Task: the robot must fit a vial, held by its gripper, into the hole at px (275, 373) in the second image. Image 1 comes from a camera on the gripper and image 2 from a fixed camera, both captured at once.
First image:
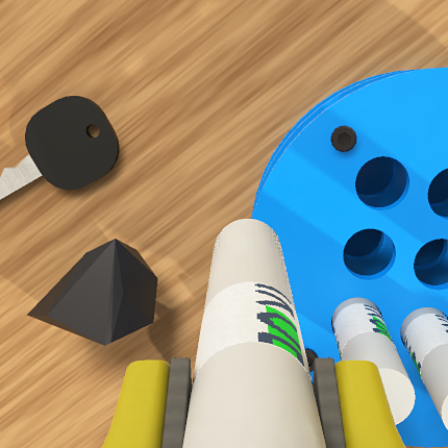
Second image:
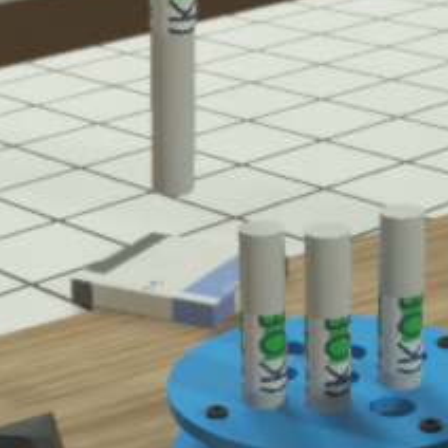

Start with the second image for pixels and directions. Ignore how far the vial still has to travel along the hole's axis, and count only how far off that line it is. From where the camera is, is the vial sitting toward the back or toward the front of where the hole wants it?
back

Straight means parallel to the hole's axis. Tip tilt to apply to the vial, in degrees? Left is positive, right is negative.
-2°

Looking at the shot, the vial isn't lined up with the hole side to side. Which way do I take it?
Right
